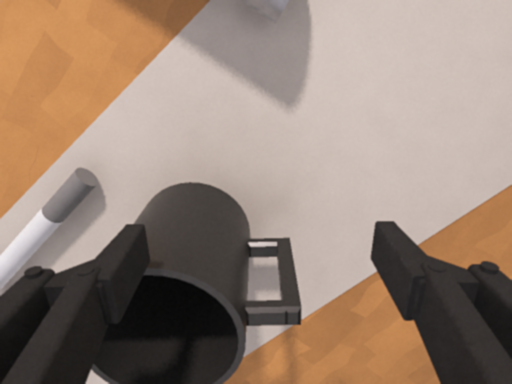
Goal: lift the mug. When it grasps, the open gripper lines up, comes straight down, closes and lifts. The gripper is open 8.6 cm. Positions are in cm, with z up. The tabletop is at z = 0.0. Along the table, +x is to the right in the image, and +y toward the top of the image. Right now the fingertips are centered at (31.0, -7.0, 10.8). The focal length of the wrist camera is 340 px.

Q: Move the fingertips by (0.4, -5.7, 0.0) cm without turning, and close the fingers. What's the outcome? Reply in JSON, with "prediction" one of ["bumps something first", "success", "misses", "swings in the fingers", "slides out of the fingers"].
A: {"prediction": "misses"}

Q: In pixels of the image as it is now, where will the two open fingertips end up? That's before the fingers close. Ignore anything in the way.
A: (171, 352) and (364, 351)

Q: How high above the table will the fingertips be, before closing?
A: 10.9 cm

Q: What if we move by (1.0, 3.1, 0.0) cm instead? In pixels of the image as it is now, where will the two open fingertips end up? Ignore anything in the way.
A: (164, 165) and (411, 161)

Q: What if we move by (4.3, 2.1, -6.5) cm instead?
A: (259, 146) and (421, 144)

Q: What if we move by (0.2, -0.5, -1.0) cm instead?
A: (161, 241) and (367, 239)

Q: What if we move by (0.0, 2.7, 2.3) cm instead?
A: (113, 206) and (409, 202)

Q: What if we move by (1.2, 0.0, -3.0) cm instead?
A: (193, 209) and (378, 206)

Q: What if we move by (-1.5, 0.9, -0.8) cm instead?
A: (113, 213) and (329, 210)
